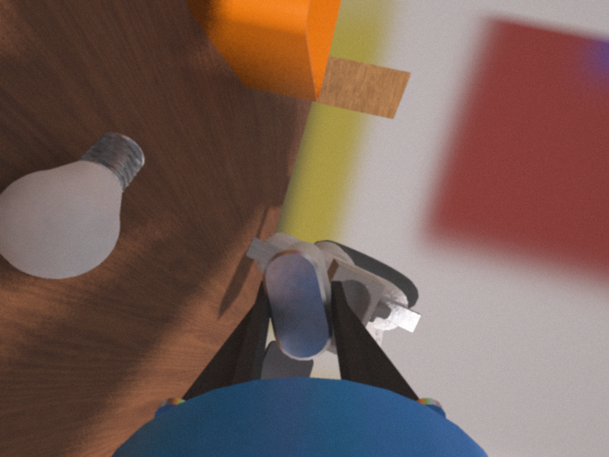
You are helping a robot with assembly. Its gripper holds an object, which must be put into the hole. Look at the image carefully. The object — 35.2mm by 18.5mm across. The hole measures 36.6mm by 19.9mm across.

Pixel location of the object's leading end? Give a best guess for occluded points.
[307, 281]
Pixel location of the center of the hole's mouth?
[344, 313]
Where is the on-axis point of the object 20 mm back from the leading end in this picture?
[304, 289]
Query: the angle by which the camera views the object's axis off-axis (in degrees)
10
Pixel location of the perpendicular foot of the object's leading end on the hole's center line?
[352, 332]
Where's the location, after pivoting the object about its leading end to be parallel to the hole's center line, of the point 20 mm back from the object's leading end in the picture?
[308, 290]
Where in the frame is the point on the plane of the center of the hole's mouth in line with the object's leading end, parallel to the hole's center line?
[306, 269]
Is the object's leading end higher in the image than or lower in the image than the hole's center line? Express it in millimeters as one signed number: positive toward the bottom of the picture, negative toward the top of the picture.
-23
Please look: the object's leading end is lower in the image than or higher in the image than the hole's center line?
Higher
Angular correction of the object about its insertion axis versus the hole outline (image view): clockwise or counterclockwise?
clockwise
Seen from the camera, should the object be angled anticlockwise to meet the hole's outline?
No
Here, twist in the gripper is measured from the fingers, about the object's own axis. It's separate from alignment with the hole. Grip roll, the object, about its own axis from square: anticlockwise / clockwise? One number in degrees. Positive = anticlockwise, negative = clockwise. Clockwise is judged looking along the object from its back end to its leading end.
13
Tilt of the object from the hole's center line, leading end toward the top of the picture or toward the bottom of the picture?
Down
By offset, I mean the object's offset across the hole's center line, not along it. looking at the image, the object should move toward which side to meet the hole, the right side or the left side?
the right side
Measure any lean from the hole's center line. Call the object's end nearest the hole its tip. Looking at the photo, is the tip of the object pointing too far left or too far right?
It's pointing too far right.
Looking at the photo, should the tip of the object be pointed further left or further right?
It should be pointed further left.
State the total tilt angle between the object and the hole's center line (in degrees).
5
